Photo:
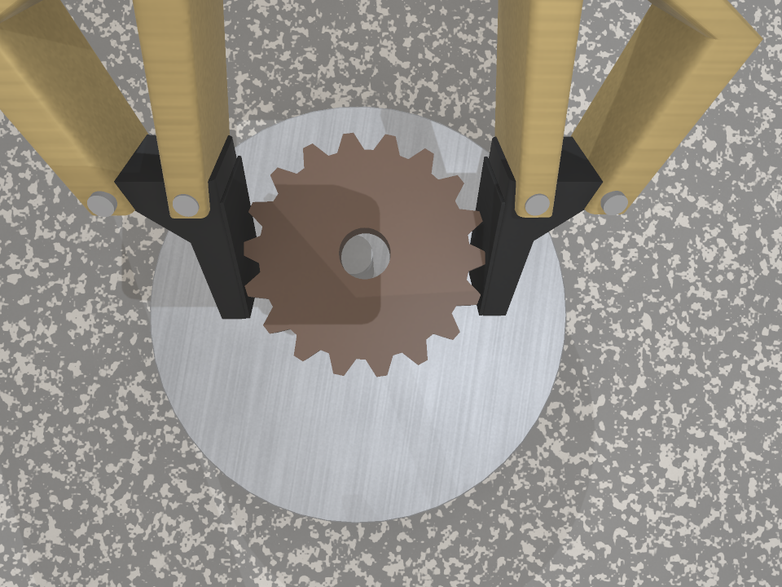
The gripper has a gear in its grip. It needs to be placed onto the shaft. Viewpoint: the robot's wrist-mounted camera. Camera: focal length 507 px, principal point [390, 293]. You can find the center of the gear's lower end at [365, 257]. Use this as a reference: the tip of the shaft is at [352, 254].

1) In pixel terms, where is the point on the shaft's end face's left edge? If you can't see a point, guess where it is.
[332, 254]
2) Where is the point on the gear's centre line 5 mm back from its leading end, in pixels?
[365, 254]
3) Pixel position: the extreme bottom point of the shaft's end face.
[352, 274]
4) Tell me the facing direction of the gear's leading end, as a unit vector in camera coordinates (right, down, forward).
[-0.03, 0.05, 1.00]
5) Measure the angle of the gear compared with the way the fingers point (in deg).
45°
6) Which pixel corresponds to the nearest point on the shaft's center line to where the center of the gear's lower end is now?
[352, 253]
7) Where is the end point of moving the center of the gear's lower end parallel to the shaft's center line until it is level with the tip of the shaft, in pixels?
[365, 258]
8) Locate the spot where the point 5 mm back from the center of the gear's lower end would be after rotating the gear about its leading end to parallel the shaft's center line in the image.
[365, 254]
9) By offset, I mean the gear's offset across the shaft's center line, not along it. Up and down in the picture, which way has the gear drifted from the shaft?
Down
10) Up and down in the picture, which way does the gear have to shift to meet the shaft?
Up
